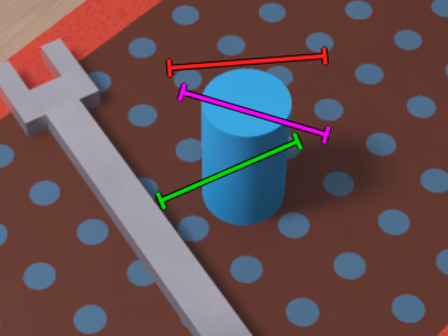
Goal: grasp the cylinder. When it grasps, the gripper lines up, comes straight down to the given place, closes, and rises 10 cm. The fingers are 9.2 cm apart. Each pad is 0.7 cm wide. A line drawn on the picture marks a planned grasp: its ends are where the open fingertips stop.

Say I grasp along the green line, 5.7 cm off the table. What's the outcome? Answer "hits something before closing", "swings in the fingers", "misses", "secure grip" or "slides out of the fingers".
slides out of the fingers
